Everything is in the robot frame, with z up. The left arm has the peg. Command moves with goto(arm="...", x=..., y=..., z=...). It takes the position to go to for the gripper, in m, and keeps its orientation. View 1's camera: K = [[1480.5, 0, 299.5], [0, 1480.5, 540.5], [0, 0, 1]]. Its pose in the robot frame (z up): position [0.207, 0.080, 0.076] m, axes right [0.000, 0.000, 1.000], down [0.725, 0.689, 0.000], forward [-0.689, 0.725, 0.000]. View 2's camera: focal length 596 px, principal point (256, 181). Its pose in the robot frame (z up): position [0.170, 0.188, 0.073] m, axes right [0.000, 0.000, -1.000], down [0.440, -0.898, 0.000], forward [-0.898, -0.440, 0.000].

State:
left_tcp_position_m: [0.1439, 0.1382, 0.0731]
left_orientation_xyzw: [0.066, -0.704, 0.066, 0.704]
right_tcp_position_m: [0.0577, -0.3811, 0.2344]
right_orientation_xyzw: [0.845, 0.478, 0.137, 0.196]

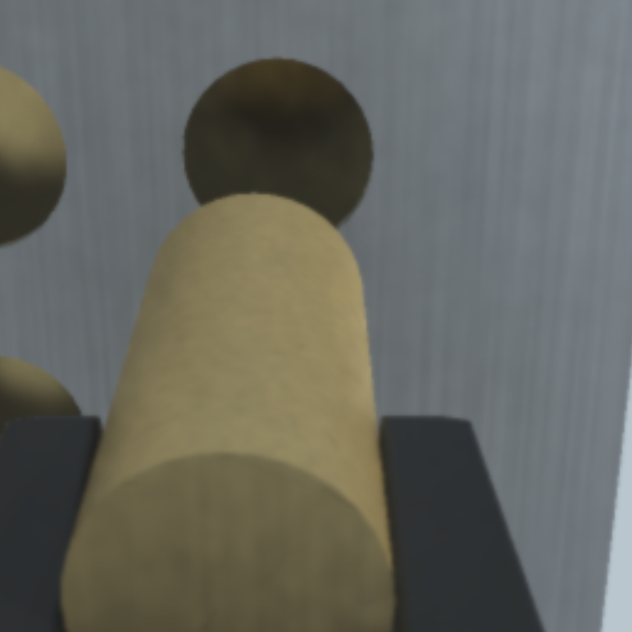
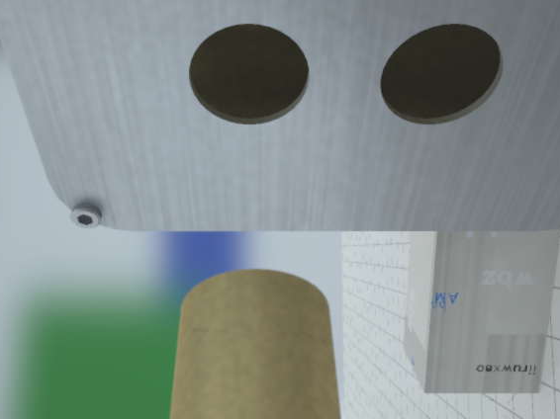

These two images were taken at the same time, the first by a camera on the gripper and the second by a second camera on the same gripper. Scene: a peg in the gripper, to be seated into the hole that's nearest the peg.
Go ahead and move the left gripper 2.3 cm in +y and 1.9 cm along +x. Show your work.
Now at [0.1439, 0.1382, 0.0731]
Move by [0.0190, 0.0230, 0.0000]
x: 0.1439 + 0.0190 = 0.1629
y: 0.1382 + 0.0230 = 0.1612
z: 0.0731 + 0.0000 = 0.0731
Answer: goto(arm="left", x=0.1629, y=0.1612, z=0.0731)
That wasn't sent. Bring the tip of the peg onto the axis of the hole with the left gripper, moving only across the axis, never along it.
goto(arm="left", x=0.1440, y=0.1384, z=0.0741)
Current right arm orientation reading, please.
[0.845, 0.478, 0.137, 0.196]
